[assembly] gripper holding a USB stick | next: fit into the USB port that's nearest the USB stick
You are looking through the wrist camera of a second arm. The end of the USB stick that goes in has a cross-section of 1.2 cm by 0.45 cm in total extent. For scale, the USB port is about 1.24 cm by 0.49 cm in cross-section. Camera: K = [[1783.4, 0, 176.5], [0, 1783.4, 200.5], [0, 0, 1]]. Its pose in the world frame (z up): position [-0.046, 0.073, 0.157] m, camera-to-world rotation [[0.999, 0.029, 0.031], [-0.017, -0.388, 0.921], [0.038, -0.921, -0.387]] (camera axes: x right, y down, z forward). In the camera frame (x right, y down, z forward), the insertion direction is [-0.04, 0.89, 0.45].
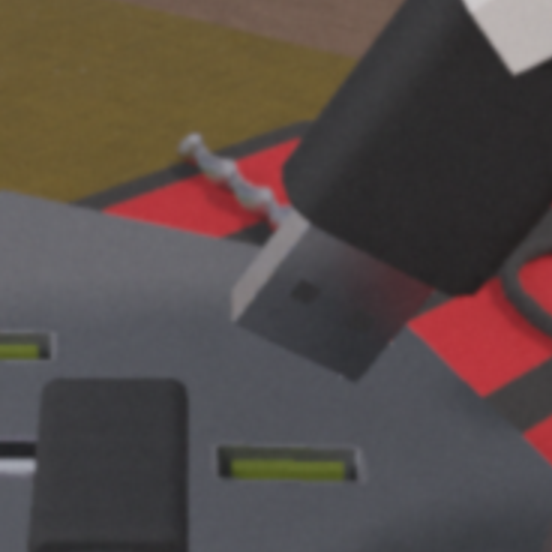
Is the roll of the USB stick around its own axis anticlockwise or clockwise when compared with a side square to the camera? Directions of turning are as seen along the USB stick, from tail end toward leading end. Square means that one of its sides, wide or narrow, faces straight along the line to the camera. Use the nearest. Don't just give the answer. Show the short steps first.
Across its leading end, its midline runs from (230, 306) to (354, 368)
Square to the camera, that would run from (235, 291) to (351, 384)
So it's rolled about 24° anticlockwise
=> anticlockwise
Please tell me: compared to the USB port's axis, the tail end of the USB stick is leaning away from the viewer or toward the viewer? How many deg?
toward, 4°
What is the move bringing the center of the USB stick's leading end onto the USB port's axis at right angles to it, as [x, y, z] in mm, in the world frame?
[0.7, 1.6, 0.1]
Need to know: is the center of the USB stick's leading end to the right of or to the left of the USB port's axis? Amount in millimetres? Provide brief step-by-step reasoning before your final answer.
Leading end at (293, 338), USB port at (289, 464)
Gap along the axis ≈ 13.5 mm
Pushed straight in, it lands at (282, 474)
Its miss has a component of 6.2 px to the left
Scale that way ≈ 11.81 px/mm
Offset = 6.2 / 11.81 = 0.5 mm
=> left, 0.5 mm
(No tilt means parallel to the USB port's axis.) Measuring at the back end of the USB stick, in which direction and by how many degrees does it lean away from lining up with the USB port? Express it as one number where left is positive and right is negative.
-29°
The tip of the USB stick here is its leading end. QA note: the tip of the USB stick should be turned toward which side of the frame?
Right
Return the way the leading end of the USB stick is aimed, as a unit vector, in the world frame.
[-0.48, 0.17, -0.86]
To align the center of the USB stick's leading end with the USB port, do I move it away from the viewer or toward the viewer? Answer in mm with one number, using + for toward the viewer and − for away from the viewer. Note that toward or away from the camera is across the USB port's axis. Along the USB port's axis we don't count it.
-1.7
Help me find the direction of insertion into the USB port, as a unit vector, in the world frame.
[0.00, 0.07, -1.00]
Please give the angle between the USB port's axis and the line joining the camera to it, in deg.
55°
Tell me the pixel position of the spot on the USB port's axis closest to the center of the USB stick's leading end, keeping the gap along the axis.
(300, 328)
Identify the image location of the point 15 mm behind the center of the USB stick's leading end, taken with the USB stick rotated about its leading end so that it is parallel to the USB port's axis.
(306, 171)
